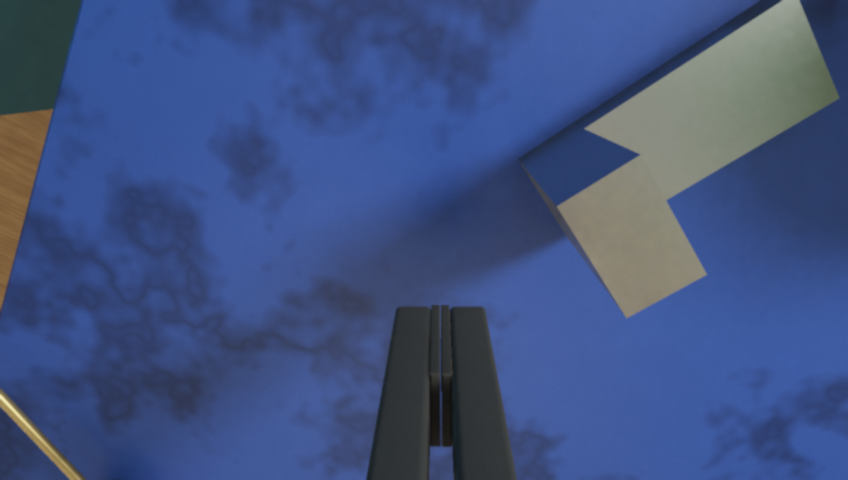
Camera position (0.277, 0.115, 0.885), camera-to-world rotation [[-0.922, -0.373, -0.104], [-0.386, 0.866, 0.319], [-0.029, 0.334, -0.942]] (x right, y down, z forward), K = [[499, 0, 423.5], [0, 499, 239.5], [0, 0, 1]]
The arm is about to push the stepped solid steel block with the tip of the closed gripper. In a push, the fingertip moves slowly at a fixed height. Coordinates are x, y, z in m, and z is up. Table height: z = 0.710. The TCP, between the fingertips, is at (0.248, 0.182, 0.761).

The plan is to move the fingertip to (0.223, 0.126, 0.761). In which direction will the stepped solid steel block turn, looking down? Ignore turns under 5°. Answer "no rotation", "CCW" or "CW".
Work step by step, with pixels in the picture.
The push goes from (440, 335) to (619, 194).
In the picture, it goes mostly right.
The center of mass is at (641, 163). Projected to the push's height, it's at (687, 185).
The push's line passes above the center of mass.
Pushing right, above the center of mass, turns it clockwise.
Answer: CW
